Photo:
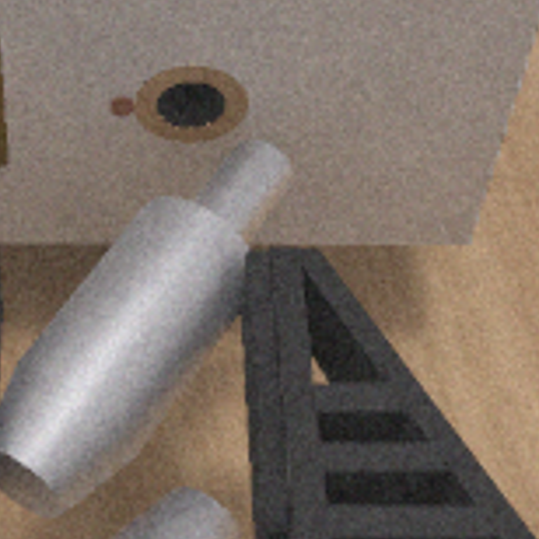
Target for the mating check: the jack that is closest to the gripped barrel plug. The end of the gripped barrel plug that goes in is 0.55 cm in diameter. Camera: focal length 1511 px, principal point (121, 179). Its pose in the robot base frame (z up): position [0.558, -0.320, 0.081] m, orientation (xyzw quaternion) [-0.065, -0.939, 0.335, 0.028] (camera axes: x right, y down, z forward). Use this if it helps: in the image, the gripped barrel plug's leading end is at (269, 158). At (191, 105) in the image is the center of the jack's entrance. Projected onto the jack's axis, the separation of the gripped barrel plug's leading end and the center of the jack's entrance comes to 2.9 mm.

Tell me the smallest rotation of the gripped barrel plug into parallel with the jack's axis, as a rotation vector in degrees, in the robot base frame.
[1, 0, 33]
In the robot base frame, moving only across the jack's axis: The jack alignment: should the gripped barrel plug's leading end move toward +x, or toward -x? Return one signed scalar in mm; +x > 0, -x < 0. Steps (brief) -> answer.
Move to the right ≈ -6.1 mm, along [-0.98, 0.14, 0.10]
Move away from the viewer ≈ -3.8 mm, along [-0.10, 0.01, -0.99]
x: -6.1 × -0.98 + -3.8 × -0.1 = 6.4 mm
So: 6.4
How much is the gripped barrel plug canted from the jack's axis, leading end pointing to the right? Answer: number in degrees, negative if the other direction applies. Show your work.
Leading end at (269, 158)
30 mm back along its center line: (61, 429)
If it were straight, that would be at (295, 488)
The difference has a component of 231.9 px to the left
At about 14.18 px/mm, that's 231.9 / 14.18 = 16.4 mm
Its back end leans asin(16.4 / 30) = 33° that way, so its leading end points to the right
So: 33
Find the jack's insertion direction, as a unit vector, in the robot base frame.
[-0.14, -0.99, 0.00]
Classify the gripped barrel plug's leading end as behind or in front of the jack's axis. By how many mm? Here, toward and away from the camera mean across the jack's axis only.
3.8 mm behind
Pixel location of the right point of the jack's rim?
(226, 102)
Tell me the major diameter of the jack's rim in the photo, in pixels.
70
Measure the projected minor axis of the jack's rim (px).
47
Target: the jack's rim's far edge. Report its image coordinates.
(193, 128)
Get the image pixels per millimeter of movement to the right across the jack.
12.3
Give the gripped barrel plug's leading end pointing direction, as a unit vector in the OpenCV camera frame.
[0.55, -0.65, 0.52]
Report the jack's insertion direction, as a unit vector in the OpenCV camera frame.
[0.00, -0.77, 0.63]
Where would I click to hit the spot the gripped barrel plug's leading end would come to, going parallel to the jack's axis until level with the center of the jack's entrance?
(267, 131)
